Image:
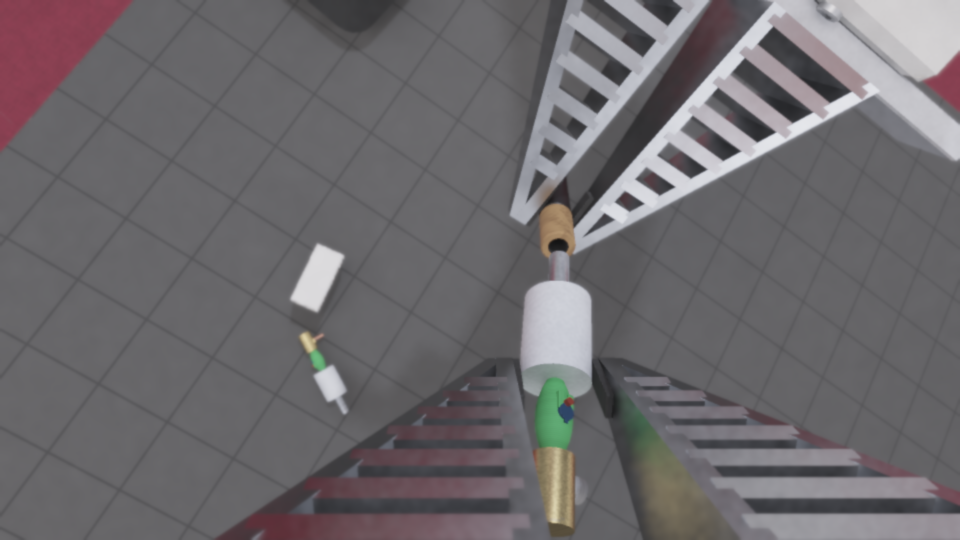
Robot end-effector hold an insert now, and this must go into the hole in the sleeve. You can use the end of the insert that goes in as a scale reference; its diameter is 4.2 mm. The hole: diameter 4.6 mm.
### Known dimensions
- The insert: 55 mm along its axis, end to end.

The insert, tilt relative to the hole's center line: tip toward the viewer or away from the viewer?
Toward

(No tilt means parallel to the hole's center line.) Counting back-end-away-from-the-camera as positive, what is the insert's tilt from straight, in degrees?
14 degrees

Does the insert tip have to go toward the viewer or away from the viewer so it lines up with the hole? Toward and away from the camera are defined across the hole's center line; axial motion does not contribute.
Away

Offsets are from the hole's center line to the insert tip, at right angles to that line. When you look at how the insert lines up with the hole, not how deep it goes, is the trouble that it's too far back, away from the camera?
No

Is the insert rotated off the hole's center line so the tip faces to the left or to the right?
Right

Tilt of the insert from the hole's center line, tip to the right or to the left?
Right

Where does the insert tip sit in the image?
(559, 257)

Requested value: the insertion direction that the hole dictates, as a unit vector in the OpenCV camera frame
[0.06, -0.58, 0.81]

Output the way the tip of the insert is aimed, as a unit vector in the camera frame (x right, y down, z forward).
[0.11, -0.77, 0.63]

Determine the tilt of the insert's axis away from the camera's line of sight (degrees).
49°

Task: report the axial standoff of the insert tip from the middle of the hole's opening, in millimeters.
7 mm

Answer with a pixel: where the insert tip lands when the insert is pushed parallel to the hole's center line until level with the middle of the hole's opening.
(557, 240)

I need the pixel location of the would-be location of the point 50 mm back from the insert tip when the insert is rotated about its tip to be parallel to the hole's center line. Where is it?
(577, 456)
